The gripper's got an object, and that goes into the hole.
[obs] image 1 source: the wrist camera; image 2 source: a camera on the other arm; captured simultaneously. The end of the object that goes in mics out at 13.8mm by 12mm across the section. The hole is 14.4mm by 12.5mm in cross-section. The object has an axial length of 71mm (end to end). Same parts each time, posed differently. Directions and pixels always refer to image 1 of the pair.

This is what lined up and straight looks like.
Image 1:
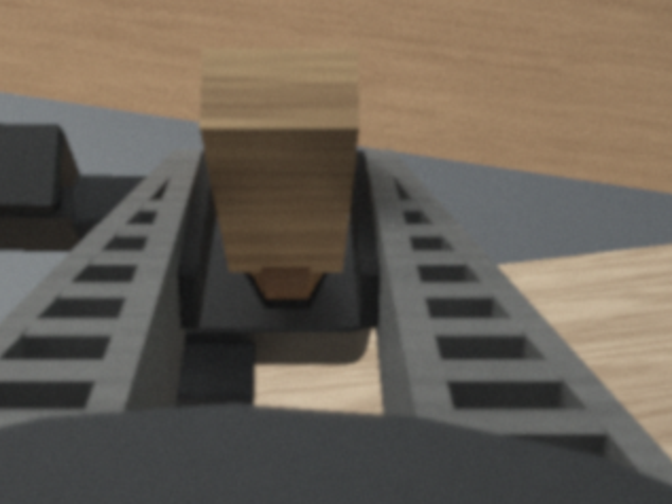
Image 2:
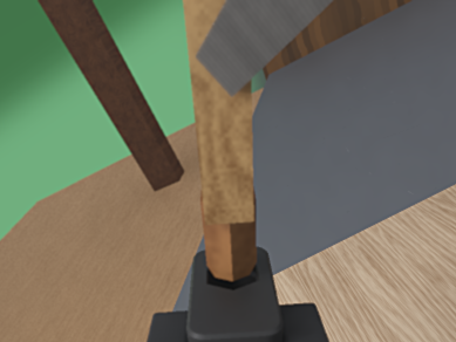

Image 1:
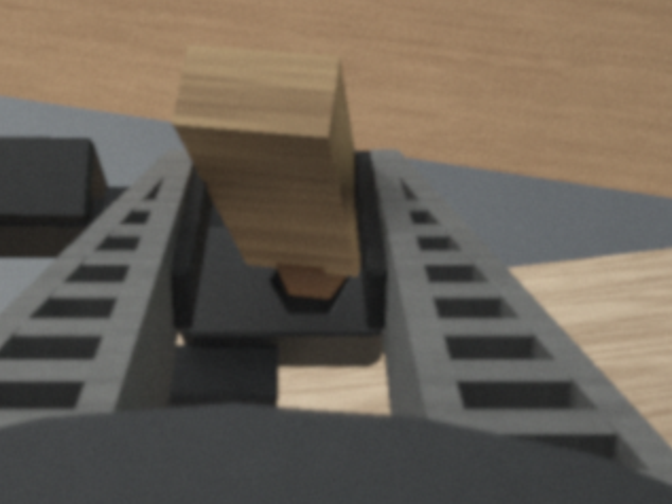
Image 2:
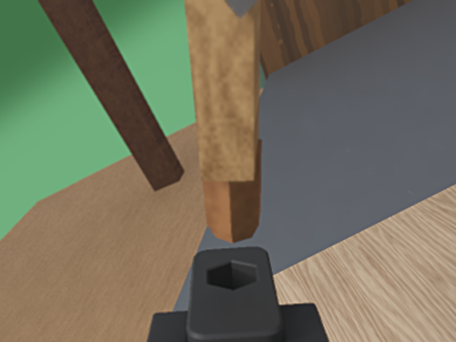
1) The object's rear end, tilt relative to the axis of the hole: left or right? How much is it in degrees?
left, 6.3°
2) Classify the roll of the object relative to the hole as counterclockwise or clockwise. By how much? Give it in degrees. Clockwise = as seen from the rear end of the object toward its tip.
clockwise, 8.1°
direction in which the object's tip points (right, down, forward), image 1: [0.11, 0.36, 0.93]
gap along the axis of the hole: 10.8 mm

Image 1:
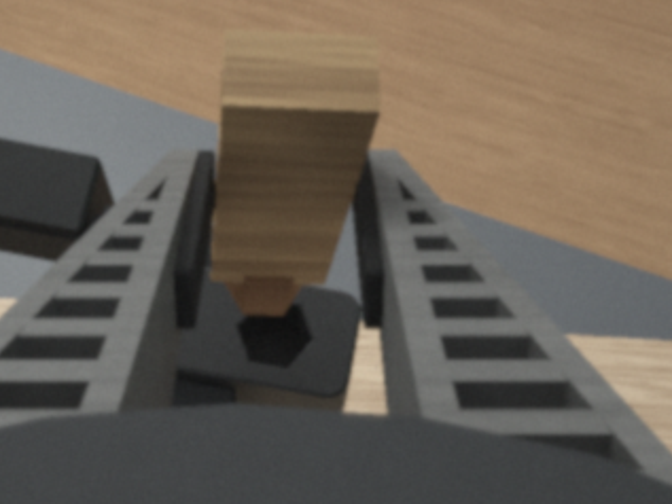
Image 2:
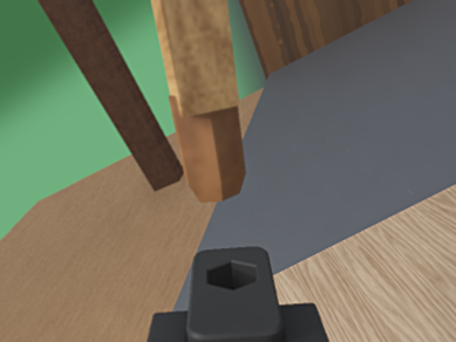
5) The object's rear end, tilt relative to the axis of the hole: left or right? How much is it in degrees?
right, 5.5°
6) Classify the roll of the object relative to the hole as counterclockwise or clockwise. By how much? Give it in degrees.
counterclockwise, 10.8°
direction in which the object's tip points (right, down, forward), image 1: [-0.10, 0.44, 0.89]
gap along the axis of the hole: 20.8 mm

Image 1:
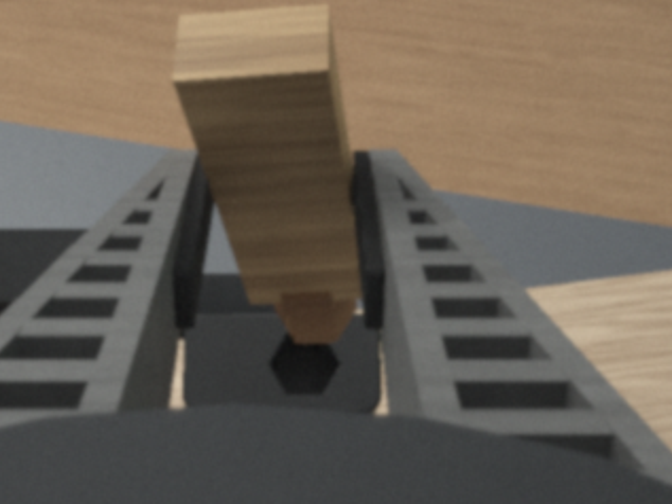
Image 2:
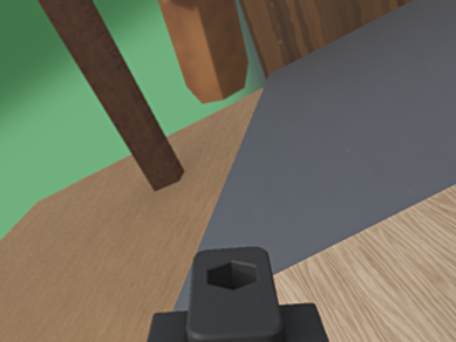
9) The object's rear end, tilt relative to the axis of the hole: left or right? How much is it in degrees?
left, 7.7°
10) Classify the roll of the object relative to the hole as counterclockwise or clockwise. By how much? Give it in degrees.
clockwise, 0.5°
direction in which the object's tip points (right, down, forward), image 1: [0.13, 0.56, 0.82]
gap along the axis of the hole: 39.1 mm

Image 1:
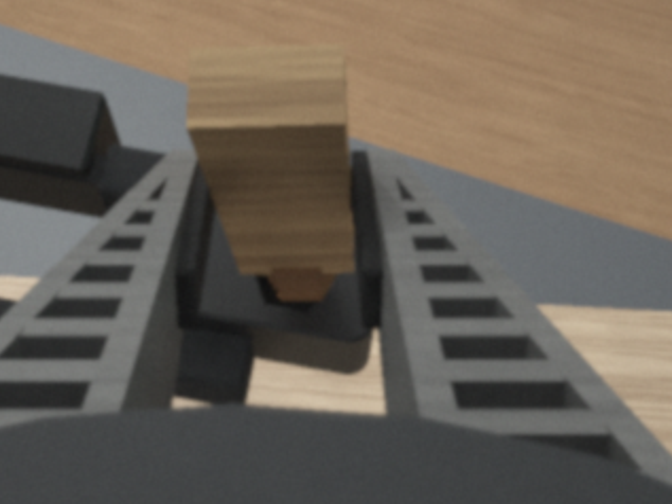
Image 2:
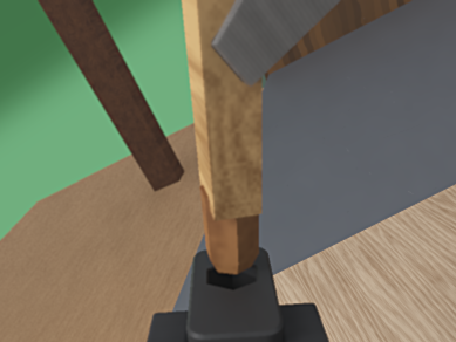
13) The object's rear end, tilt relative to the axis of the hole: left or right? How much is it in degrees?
left, 2.2°
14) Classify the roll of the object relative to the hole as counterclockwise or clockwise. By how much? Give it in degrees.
counterclockwise, 10.6°
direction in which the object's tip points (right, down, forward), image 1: [0.06, 0.37, 0.93]
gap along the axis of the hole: 1.9 mm

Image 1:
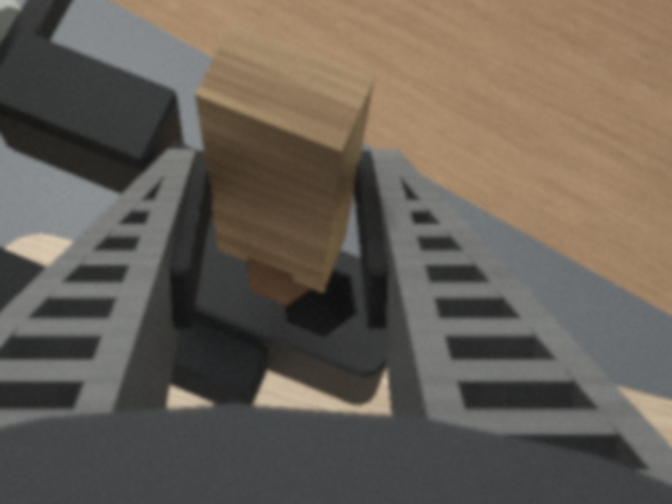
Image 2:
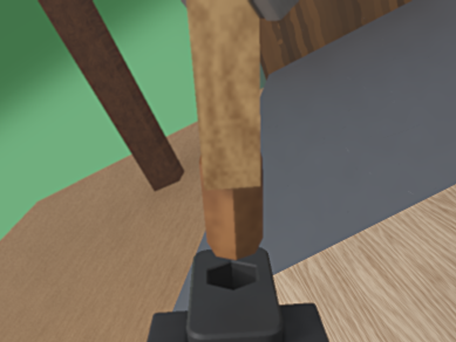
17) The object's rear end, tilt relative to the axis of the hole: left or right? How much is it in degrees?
right, 0.9°
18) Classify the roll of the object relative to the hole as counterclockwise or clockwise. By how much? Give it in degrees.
clockwise, 0.4°
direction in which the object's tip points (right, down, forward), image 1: [-0.02, 0.37, 0.93]
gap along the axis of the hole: 10.1 mm
